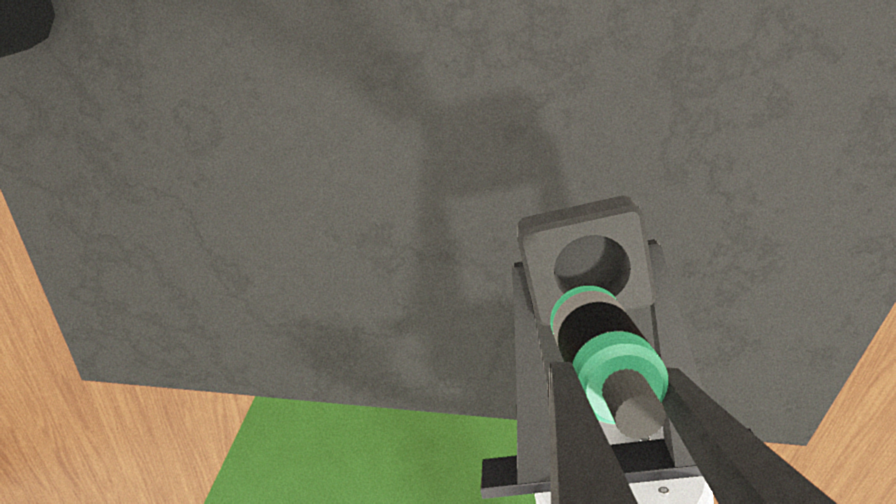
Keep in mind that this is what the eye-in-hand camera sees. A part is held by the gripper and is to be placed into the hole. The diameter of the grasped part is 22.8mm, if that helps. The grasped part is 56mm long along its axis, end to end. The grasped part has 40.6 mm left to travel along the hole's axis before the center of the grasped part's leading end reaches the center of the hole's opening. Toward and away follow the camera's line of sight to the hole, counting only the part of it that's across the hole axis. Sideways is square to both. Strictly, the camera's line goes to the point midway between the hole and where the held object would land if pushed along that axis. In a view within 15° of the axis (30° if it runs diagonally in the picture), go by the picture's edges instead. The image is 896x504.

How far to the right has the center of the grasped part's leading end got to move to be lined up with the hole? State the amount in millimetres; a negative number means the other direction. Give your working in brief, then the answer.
Leading end at [584, 316], hole at [592, 270]
Gap along the axis ≈ 40.6 mm
Pushed straight in, it lands at [571, 269]
Its miss has a component of 19.5 px to the left
Scale that way ≈ 2.61 px/mm
Offset = 19.5 / 2.61 = 7.5 mm
Final answer: 7.5
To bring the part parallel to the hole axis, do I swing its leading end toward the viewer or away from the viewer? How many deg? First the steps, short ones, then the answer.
Leading end at [584, 316]
50 mm back along its center line: [632, 402]
If it were straight, that would be at [612, 411]
The difference has a component of 2.8 px toward the viewer
At about 3.59 px/mm, that's 2.8 / 3.59 = 0.8 mm
Its tail end leans asin(0.8 / 50) = 1° that way, so its leading end points away from the viewer
Final answer: toward, 1 degree
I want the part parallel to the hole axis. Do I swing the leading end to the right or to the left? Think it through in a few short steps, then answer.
Leading end at [584, 316]
50 mm back along its center line: [632, 402]
If it were straight, that would be at [612, 411]
The difference has a component of 22.0 px to the right
At about 4.31 px/mm, that's 22.0 / 4.31 = 5.1 mm
Its tail end leans asin(5.1 / 50) = 6° that way, so its leading end points to the left
Final answer: right
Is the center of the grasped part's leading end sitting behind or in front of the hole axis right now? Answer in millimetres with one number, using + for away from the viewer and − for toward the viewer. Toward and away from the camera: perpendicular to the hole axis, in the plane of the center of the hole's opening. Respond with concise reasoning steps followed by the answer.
Leading end at [584, 316], hole at [592, 270]
Gap along the axis ≈ 40.6 mm
Pushed straight in, it lands at [571, 269]
Its miss has a component of 7.2 px toward the viewer
Scale that way ≈ 2.37 px/mm
Offset = 7.2 / 2.37 = 3.0 mm
Final answer: -3.0
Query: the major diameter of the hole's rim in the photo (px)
77 px
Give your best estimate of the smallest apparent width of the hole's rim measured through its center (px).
69 px
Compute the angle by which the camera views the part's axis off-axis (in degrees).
27 degrees
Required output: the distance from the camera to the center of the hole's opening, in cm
22.3 cm
